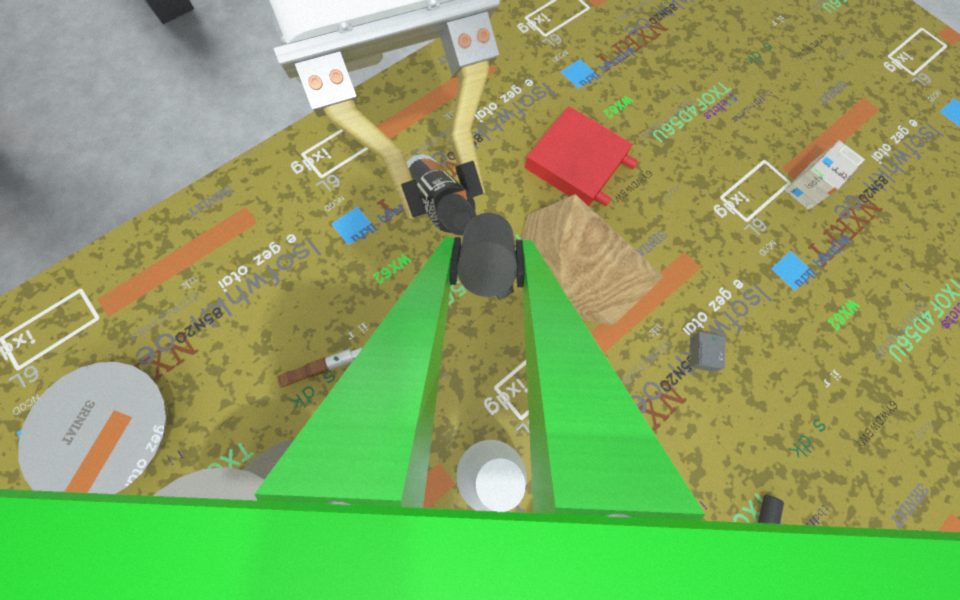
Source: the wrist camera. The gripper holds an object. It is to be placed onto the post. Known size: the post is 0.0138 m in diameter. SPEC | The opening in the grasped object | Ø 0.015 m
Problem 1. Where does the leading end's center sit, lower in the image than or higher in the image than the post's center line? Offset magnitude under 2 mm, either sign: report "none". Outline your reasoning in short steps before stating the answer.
Leading end at [488, 236], post at [467, 227]
Gap along the axis ≈ 9.3 mm
Pushed straight on, it lands at [480, 228]
Its miss has a component of 2.5 px toward the bottom of the picture
Scale that way ≈ 2.59 px/mm
Offset = 2.5 / 2.59 = 1.0 mm
So: none

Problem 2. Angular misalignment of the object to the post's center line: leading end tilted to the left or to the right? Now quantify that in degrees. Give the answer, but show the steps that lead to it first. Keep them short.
Leading end at [488, 236]
20 mm back along its center line: [487, 258]
If it were straight, that would be at [507, 257]
The difference has a component of 19.3 px to the left
At about 3.02 px/mm, that's 19.3 / 3.02 = 6.4 mm
Its back end leans asin(6.4 / 20) = 19° that way, so its leading end points to the right
So: 19 degrees right

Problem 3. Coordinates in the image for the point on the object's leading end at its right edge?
[513, 236]

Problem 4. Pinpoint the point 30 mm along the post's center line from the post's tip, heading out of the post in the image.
[493, 257]
